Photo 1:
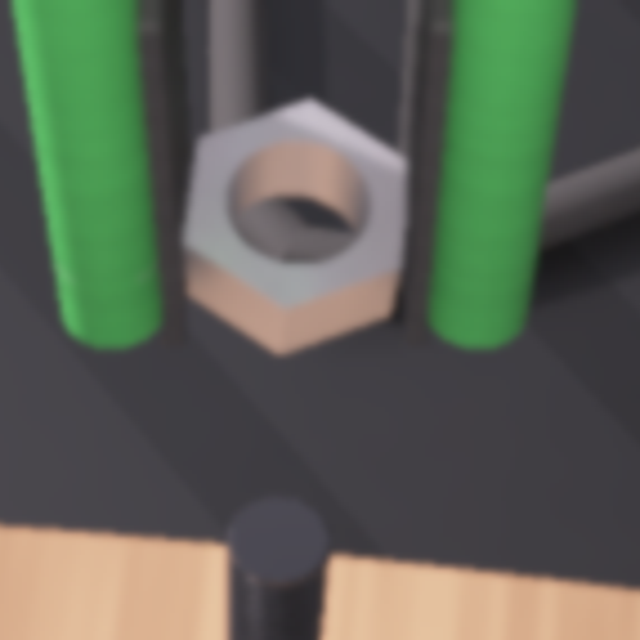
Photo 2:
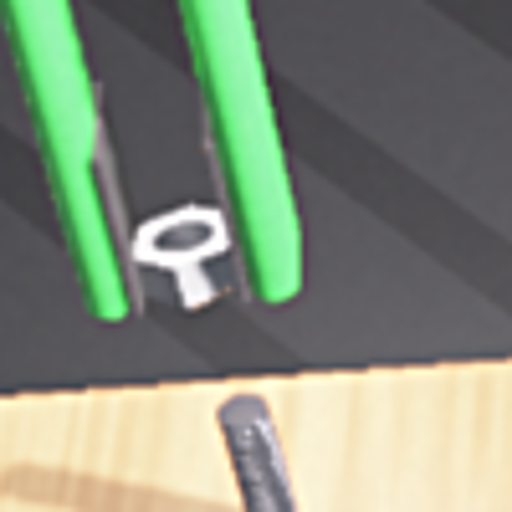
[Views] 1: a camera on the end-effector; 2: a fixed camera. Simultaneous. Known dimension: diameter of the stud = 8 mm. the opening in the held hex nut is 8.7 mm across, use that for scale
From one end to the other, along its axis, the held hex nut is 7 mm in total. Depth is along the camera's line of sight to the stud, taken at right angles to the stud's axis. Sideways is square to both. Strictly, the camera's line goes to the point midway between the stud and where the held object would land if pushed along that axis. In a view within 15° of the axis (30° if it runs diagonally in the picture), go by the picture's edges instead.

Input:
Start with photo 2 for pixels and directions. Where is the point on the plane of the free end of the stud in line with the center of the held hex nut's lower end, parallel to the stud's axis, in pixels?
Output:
(241, 428)
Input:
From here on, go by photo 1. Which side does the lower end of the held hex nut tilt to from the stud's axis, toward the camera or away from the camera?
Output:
away
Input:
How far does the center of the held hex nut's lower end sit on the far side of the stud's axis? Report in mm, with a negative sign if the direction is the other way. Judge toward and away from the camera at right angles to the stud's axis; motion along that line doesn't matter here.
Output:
+3.9
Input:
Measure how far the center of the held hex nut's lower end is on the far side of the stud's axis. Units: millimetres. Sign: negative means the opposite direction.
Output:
+3.9
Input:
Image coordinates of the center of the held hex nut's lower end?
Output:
(292, 253)
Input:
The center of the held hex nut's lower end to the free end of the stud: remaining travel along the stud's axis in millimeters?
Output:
29.4 mm
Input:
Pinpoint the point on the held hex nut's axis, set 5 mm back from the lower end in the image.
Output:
(296, 215)
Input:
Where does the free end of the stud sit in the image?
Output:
(279, 538)
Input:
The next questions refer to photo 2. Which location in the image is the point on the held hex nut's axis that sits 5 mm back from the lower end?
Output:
(186, 247)
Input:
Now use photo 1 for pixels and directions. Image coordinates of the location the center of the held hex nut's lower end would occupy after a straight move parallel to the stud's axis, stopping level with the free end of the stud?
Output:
(280, 494)
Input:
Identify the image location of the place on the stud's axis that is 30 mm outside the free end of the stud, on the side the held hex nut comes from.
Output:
(291, 296)
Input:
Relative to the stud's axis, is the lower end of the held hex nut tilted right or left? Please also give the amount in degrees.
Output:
left, 2°
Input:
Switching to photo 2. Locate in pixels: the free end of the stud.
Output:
(241, 409)
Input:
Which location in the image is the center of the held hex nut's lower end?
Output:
(195, 278)
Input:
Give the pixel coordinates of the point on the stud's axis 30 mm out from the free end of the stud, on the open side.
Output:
(195, 255)
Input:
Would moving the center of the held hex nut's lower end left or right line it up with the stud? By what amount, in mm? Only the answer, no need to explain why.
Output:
right, 0.8 mm
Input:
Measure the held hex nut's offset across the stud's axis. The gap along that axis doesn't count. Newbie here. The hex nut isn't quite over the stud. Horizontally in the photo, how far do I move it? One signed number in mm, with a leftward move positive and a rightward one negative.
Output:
-0.8 mm
